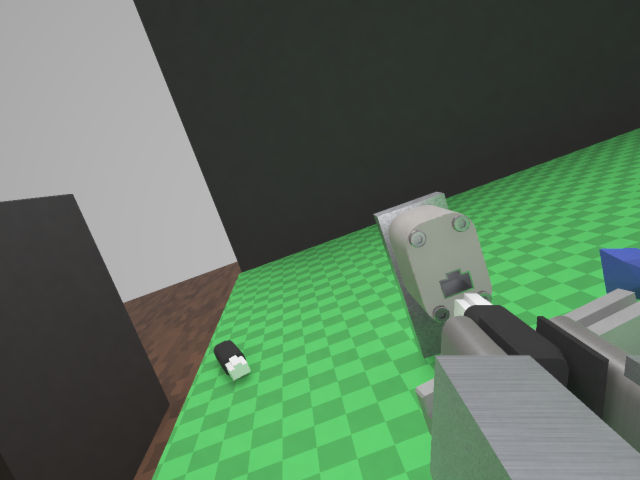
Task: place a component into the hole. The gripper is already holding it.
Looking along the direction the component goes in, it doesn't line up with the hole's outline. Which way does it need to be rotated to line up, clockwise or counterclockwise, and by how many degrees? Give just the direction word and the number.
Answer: counterclockwise 19.4
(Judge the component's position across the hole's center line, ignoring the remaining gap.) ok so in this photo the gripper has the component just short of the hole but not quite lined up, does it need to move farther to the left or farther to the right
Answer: farther to the right
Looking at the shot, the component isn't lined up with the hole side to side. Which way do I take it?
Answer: Right
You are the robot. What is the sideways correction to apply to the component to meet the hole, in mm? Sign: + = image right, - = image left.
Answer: +0.9 mm
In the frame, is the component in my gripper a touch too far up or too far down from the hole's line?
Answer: down
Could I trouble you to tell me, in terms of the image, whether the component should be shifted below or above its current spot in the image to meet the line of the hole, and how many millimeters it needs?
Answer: Above, 4.3 mm
